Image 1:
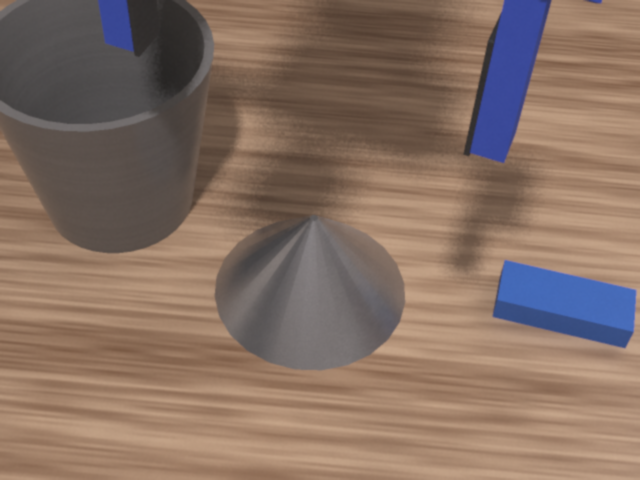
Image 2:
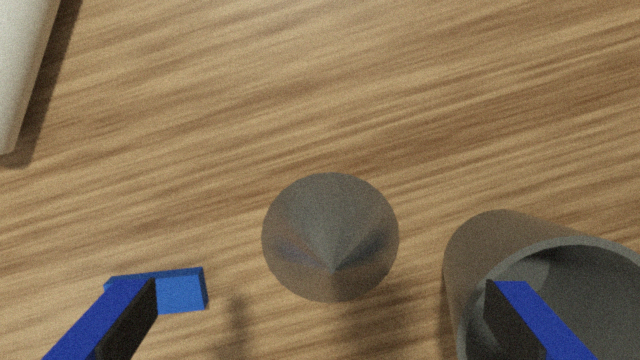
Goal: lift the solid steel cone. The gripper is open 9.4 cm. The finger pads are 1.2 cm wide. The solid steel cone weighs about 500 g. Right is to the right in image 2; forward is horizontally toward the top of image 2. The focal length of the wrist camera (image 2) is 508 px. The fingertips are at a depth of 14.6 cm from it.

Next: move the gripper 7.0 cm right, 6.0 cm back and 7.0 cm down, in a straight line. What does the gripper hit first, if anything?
The cup

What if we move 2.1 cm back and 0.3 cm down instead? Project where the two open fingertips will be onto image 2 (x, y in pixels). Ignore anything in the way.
[165, 356] and [475, 357]

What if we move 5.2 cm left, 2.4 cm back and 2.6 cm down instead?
[35, 326] and [305, 327]
